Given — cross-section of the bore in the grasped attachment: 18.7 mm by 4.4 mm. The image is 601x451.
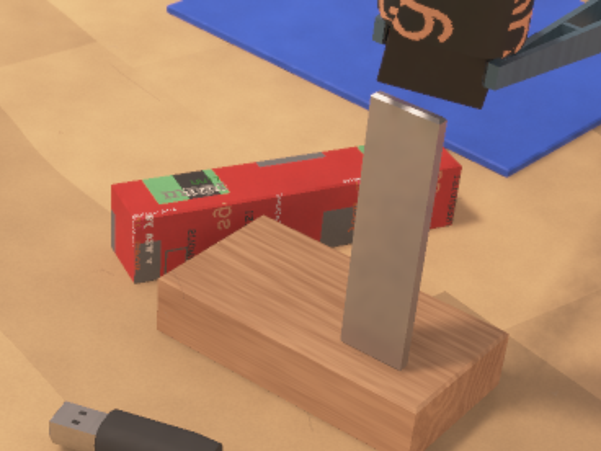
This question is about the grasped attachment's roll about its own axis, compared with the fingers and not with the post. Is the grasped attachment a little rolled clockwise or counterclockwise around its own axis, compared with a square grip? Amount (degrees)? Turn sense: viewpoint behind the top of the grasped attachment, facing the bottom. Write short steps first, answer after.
Across its bottom, its midline runs from (379, 69) to (483, 98)
Square in the fingers, that would run from (388, 55) to (475, 112)
So it's rolled about 26° counterclockwise
Answer: counterclockwise, 26°
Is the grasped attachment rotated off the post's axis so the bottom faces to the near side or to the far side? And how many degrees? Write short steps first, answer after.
If it were straight, the grasped attachment would be seen about 64° from end-on
It's seen about 50° from end-on
Its top leans 64 - 50 = 14° to the near side, so its bottom points to the far side
Answer: far side, 14°
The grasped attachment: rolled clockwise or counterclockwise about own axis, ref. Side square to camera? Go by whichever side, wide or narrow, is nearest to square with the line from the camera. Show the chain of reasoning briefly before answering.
Across its bottom, its midline runs from (379, 69) to (483, 98)
Square to the camera, that would run from (379, 68) to (483, 100)
So it's rolled about 3° counterclockwise
Answer: counterclockwise
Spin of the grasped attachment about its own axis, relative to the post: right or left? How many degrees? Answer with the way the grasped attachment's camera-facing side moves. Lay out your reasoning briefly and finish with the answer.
Across its bottom, its midline runs from (379, 69) to (483, 98)
Matched to the post, that would run from (389, 55) to (474, 113)
So it's rolled about 27° right
Answer: right, 27°
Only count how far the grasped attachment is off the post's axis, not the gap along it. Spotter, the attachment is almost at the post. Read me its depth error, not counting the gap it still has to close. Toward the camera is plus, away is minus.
-1.5 mm
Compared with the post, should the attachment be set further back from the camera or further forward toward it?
Further forward
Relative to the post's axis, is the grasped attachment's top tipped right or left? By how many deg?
right, 6°
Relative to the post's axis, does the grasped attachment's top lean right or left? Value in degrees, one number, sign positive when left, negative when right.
-6
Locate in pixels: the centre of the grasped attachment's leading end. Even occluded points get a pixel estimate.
(431, 84)
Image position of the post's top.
(409, 104)
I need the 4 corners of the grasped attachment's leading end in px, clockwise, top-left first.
(382, 57), (486, 85), (481, 111), (375, 82)
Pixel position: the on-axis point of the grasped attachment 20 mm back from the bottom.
(455, 7)
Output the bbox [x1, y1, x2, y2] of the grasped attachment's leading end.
[375, 57, 486, 111]
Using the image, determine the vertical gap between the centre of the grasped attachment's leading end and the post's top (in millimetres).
4.6 mm
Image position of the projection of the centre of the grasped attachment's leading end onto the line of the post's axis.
(412, 84)
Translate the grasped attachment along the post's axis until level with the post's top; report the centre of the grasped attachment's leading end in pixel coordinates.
(428, 104)
